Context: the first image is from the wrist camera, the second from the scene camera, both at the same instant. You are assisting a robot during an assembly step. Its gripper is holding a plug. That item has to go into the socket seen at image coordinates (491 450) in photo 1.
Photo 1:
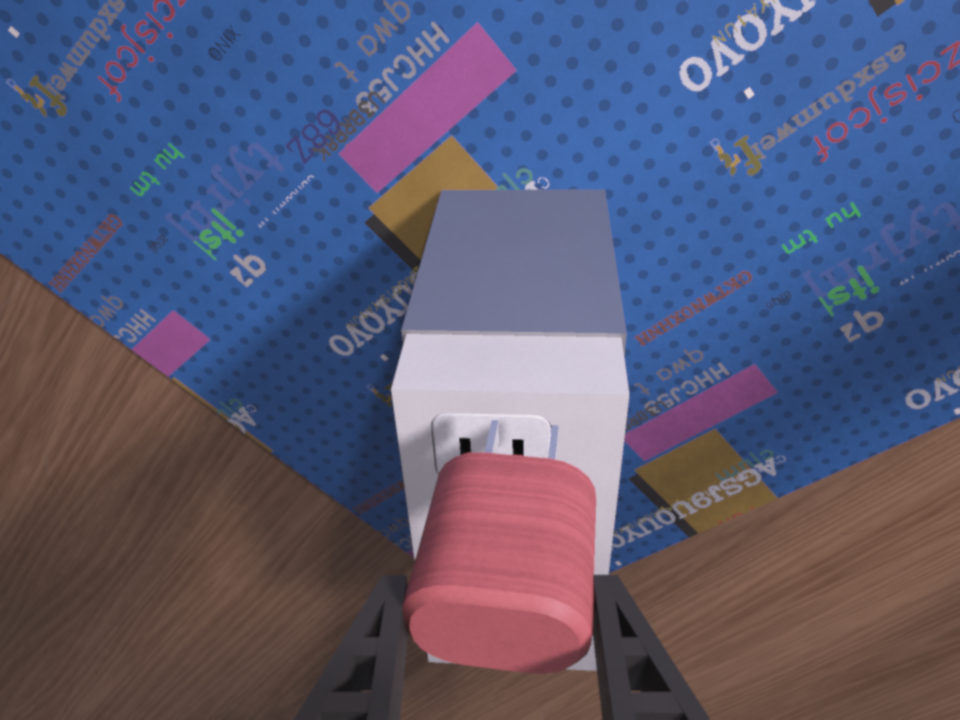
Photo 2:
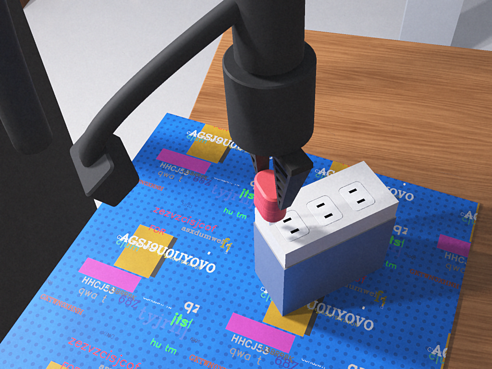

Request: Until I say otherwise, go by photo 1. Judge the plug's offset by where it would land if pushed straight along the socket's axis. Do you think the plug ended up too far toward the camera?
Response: Yes

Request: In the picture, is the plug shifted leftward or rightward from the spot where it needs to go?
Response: It's shifted rightward.

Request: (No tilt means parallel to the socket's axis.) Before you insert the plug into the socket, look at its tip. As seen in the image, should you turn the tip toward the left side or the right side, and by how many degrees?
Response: The left side, 4 degrees

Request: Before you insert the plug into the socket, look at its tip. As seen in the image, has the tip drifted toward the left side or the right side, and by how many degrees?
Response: The right side, 4 degrees
